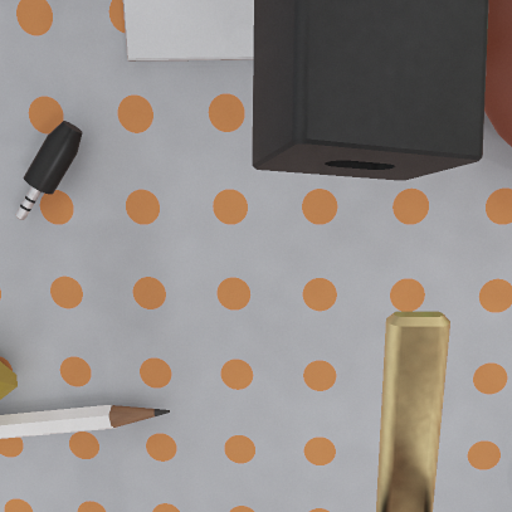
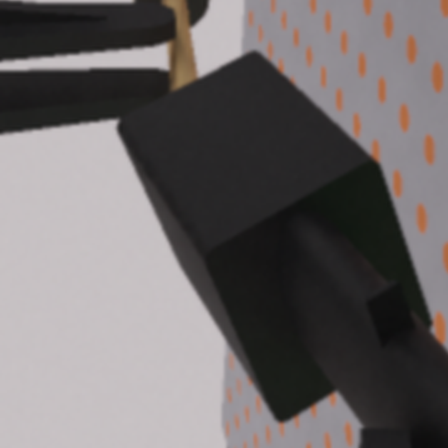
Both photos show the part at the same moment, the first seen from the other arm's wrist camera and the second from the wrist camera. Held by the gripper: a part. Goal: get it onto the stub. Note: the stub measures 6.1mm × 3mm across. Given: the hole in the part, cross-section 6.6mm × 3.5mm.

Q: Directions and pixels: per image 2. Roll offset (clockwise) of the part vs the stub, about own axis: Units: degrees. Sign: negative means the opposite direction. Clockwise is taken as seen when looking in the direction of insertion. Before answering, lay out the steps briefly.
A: Across its leading end, its midline runs from (148, 199) to (287, 124)
Matched to the stub, that would run from (142, 176) to (291, 146)
So it's rolled about 20° anticlockwise
Answer: -20
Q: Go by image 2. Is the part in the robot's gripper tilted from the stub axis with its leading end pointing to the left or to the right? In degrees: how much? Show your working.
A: Leading end at (219, 161)
30 mm back along its center line: (384, 366)
If it were straight, that would be at (259, 383)
The difference has a component of 128.4 px to the right
At about 15.89 px/mm, that's 128.4 / 15.89 = 8.1 mm
Its rear end leans asin(8.1 / 30) = 16° that way, so its leading end points to the left
Answer: Left, 16 deg
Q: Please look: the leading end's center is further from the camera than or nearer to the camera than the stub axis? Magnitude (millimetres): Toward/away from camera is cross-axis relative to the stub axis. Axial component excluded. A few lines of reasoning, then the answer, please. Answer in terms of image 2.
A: Image 2: leading end at (219, 161), stub at (193, 152)
Image 1: leading end at (360, 165), stub at (418, 313)
Let g be the gap along the axis, d the offset away from image 2's camera, and s the offset to the right in image 2
s ≈ 2.2 mm
In image 2 it looks 1.1 mm out along the axis: 0.45 g + 0.89 d - 0.02 s = 1.1
In image 1 it looks 12.9 mm out along the axis: 0.94 g + 0.11 d + 0.33 s = 12.9
Solving: g = 13.6 mm, d = -5.6 mm
Answer: Nearer, 5.6 mm
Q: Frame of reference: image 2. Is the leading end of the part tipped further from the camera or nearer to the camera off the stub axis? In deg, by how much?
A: Nearer, 3 deg
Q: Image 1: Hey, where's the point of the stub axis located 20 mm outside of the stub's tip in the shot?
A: (434, 89)
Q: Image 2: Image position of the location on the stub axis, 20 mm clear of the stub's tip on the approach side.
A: (208, 261)
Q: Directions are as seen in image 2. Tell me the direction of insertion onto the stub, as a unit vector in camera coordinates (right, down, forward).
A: [-0.17, -0.33, 0.93]
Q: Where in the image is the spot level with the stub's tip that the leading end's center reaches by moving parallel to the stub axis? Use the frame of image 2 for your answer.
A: (208, 97)
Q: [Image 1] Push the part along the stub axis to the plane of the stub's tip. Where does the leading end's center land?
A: (355, 308)
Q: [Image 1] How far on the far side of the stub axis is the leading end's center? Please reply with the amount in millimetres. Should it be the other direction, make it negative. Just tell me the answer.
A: 0.6
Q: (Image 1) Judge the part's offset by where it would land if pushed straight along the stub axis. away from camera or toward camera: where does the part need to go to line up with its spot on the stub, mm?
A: toward camera, 0.6 mm
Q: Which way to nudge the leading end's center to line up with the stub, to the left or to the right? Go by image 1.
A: Right
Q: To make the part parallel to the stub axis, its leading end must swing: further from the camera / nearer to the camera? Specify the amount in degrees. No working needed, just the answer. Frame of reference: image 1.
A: Further, 16 deg
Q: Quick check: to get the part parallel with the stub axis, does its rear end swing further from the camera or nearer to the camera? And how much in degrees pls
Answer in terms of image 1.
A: Nearer, 16 deg
